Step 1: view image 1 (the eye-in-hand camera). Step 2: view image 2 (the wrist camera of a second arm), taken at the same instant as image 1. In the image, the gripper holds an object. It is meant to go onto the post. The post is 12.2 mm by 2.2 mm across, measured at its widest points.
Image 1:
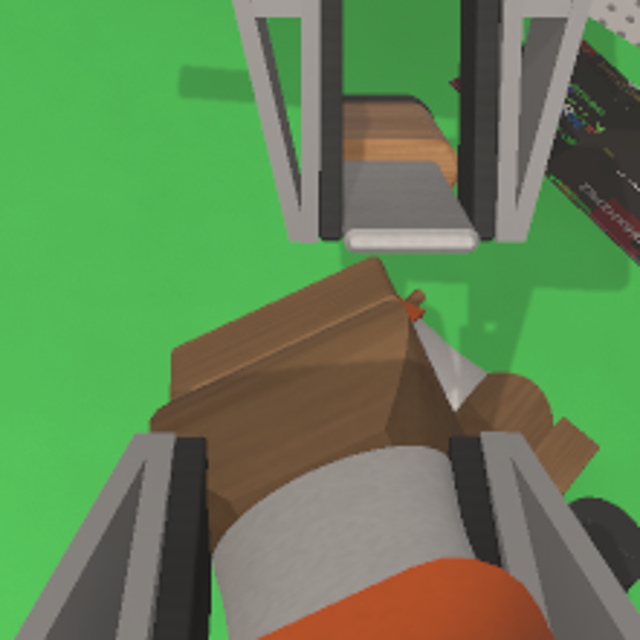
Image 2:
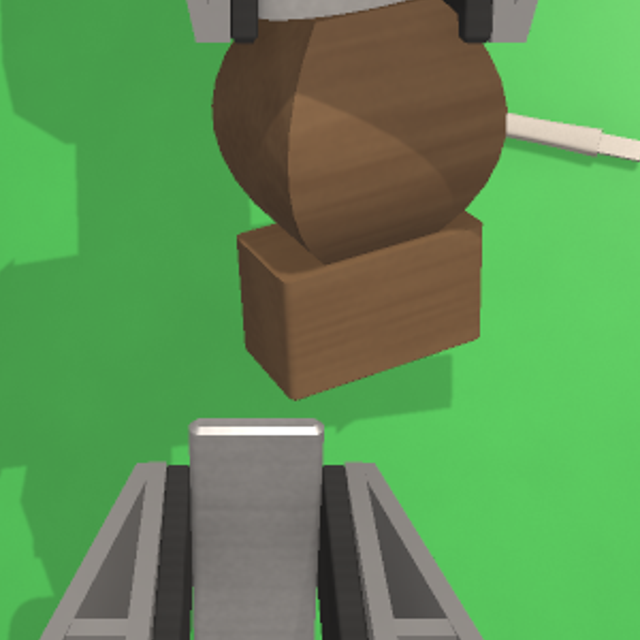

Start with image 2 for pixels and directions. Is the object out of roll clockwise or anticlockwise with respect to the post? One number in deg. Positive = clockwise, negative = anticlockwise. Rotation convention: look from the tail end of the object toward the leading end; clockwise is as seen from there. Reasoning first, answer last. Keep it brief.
Across its leading end, its midline runs from [266, 375] to [451, 314]
Matched to the post, that would run from [255, 350] to [468, 337]
So it's rolled about 25° anticlockwise
Answer: -25
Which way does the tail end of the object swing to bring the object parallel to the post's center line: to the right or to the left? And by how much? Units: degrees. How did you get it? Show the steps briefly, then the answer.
Leading end at [361, 343]
30 mm back along its center line: [353, 45]
If it were straight, that would be at [381, 51]
The difference has a component of 26.7 px to the left
At about 11.96 px/mm, that's 26.7 / 11.96 = 2.2 mm
Its tail end leans asin(2.2 / 30) = 4° that way, so its leading end points to the right
Answer: 4° right
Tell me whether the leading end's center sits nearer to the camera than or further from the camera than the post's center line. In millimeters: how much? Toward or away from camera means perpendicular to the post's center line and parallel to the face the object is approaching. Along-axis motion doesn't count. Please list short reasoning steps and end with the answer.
Image 2: leading end at [361, 343], post at [256, 422]
Image 1: leading end at [297, 352], post at [412, 242]
Let g be the gap along the axis, d the offset away from image 2's camera, and s the offset to the right in image 2
s ≈ 9.4 mm
In image 2 it looks 7.5 mm out along the axis: 0.77 g + 0.64 d - 0.04 s = 7.5
In image 1 it looks 5.9 mm out along the axis: 0.22 g + 0.89 d - 0.4 s = 5.9
Solving: g = 1.5 mm, d = 10.5 mm
Answer: 10.5 mm further
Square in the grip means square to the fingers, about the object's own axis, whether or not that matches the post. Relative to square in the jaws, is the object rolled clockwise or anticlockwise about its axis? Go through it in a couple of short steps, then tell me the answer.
Across its leading end, its midline runs from [266, 375] to [451, 314]
Square in the fingers, that would run from [255, 350] to [468, 337]
So it's rolled about 25° anticlockwise
Answer: Anticlockwise
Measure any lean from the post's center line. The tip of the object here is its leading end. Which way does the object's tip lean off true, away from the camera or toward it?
Toward
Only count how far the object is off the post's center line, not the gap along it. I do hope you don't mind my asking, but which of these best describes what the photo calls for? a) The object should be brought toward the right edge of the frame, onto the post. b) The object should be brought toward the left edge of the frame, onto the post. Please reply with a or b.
b
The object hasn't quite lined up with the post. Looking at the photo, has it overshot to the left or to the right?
It has overshot to the right.
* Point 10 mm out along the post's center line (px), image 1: [420, 267]
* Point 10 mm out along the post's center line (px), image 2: [257, 330]
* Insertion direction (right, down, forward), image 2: [0.00, 0.88, 0.48]
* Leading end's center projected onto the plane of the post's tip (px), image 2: [361, 357]
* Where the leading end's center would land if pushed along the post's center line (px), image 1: [297, 347]
